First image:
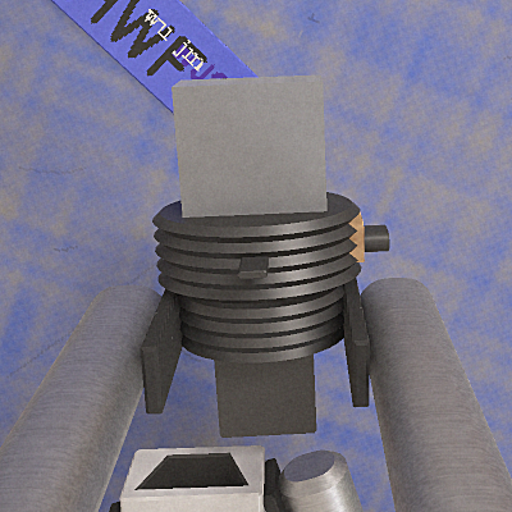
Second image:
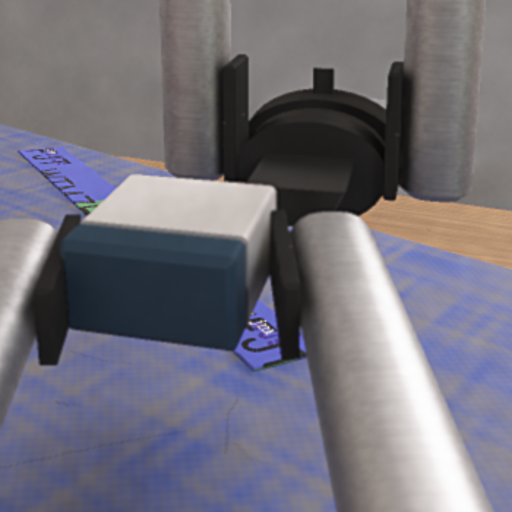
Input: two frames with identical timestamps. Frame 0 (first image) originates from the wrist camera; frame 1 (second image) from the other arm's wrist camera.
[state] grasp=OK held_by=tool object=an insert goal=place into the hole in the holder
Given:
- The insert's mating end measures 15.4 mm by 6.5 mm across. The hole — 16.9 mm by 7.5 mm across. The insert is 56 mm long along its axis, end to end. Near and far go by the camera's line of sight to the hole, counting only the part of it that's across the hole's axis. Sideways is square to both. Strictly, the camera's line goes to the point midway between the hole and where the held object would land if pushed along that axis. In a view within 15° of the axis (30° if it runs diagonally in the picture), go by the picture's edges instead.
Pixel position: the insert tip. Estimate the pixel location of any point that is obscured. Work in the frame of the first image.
(269, 424)
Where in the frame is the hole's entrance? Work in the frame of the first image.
(195, 470)
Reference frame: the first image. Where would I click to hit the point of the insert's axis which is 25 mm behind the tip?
(260, 281)
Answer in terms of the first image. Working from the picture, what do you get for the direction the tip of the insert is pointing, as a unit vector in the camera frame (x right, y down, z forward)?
[0.03, 0.97, 0.25]
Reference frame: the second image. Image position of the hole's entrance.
(201, 218)
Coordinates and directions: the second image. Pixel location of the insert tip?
(294, 208)
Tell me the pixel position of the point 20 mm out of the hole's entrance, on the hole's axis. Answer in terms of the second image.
(235, 171)
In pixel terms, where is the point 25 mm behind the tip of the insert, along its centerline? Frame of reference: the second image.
(316, 158)
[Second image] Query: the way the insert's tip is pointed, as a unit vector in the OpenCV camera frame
[-0.23, 0.24, -0.94]
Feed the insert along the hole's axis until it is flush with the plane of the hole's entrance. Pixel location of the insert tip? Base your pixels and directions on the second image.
(284, 229)
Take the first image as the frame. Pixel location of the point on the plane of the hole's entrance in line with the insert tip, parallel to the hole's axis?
(270, 465)
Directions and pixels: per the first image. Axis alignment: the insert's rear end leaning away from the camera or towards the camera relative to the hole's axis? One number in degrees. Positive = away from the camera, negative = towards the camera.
+2
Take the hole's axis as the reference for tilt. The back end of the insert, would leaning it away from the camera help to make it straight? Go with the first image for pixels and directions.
No
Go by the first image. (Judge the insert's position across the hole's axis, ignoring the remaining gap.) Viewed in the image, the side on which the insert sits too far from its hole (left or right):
Right
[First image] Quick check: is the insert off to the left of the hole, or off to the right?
It's off to the right.
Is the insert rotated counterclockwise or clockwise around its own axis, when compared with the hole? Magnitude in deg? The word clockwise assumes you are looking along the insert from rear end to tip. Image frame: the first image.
0°
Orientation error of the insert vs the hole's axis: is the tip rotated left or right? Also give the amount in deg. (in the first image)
1° right
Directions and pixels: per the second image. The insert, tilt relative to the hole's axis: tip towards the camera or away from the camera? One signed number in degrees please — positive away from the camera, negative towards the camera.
-2
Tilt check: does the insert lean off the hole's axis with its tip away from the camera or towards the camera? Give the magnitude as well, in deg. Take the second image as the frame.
2° towards
